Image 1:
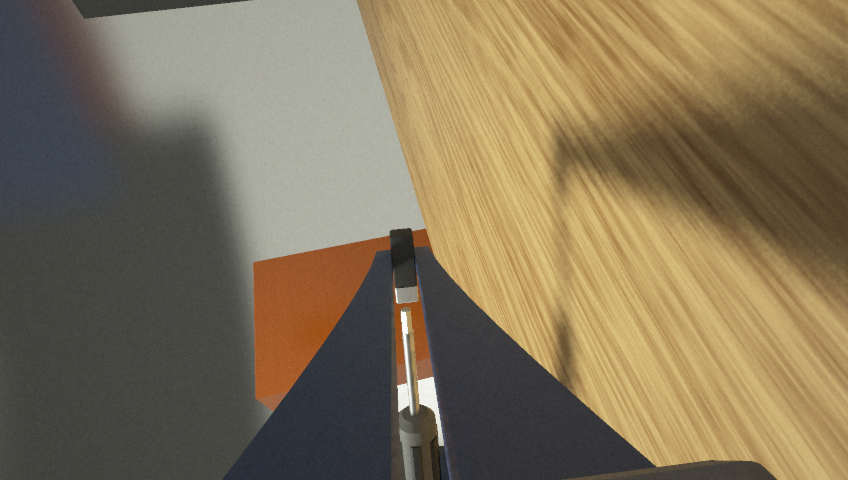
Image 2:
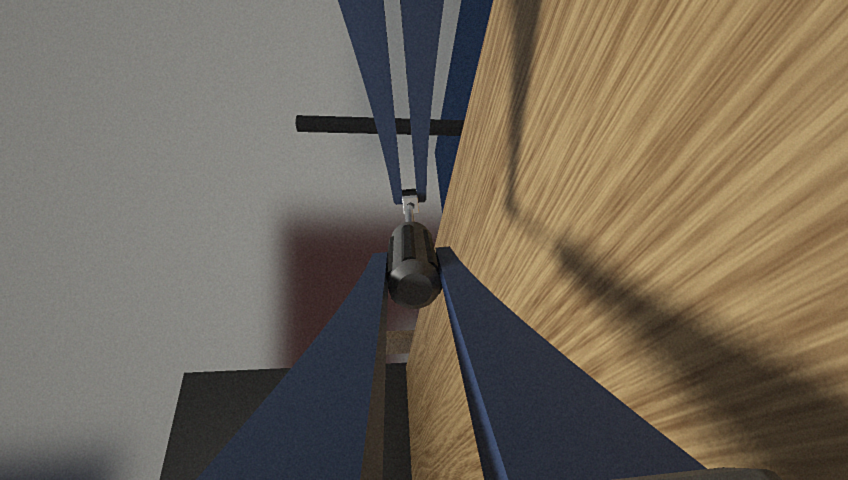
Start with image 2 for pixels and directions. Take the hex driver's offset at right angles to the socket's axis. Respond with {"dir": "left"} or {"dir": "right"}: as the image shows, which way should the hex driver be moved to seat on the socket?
{"dir": "right"}

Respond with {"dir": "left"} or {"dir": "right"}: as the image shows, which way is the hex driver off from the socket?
{"dir": "left"}

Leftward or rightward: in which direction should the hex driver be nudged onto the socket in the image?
Rightward

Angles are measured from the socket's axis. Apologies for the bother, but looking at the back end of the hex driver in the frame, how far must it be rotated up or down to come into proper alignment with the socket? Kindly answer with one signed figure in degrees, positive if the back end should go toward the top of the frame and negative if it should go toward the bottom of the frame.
+1.6°

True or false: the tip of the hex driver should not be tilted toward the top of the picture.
True
